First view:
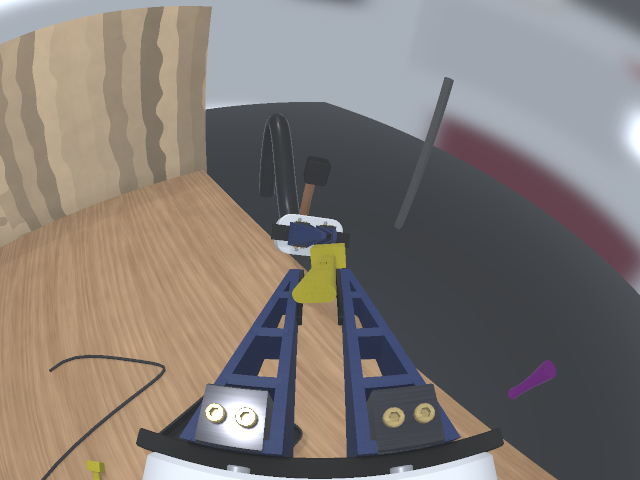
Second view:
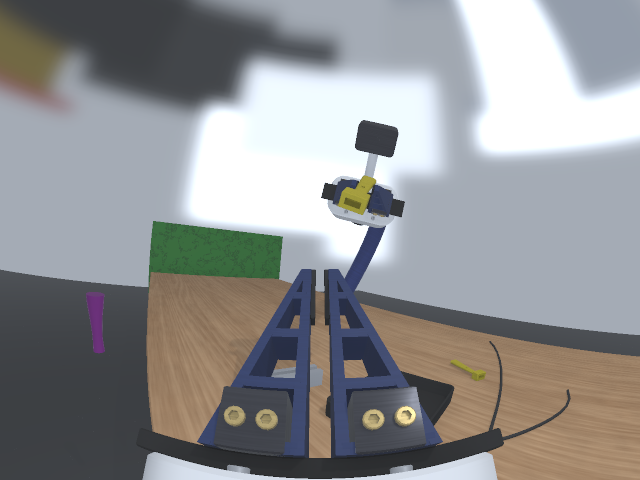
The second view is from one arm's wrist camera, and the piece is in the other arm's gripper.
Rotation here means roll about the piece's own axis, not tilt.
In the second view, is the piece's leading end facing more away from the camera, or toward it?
toward

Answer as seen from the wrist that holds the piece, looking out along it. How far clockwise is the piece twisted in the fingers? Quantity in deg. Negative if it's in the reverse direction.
-5
